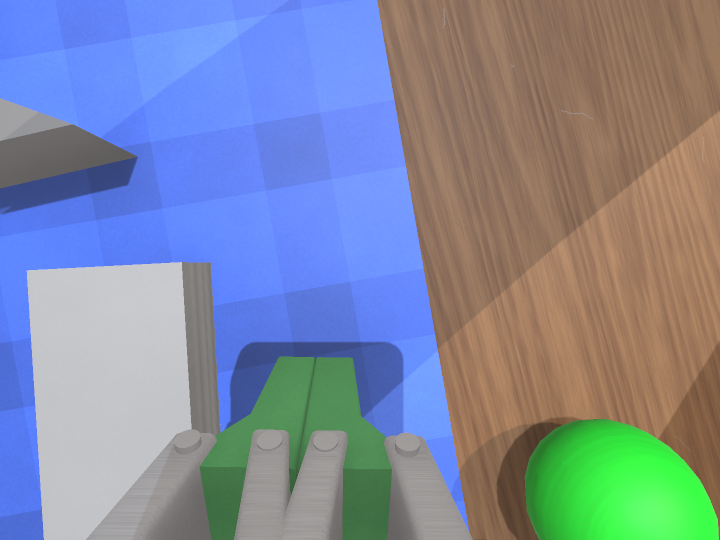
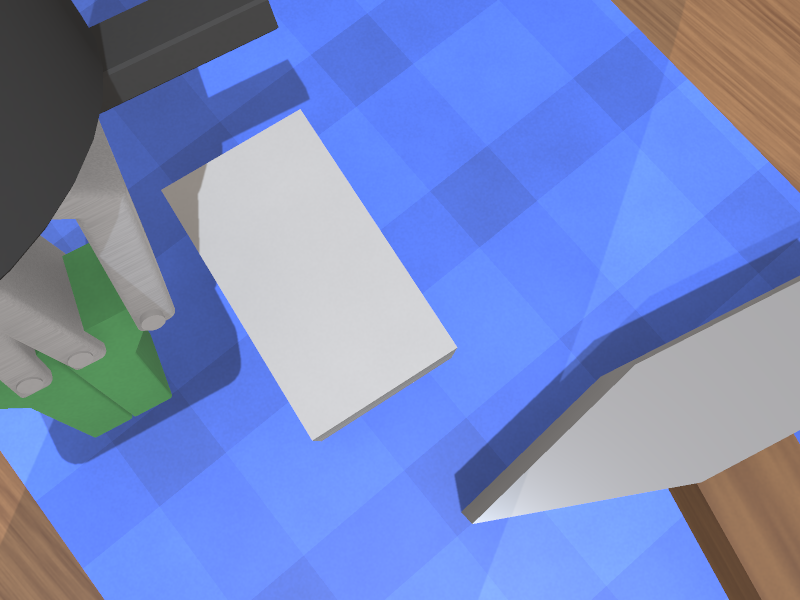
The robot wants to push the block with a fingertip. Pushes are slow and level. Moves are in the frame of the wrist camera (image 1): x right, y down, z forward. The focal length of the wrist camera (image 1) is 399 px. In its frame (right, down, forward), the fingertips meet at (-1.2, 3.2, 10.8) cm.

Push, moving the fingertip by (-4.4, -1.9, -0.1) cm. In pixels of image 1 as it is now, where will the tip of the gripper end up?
(153, 319)

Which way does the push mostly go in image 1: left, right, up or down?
left

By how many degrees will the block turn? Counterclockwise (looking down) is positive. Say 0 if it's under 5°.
24
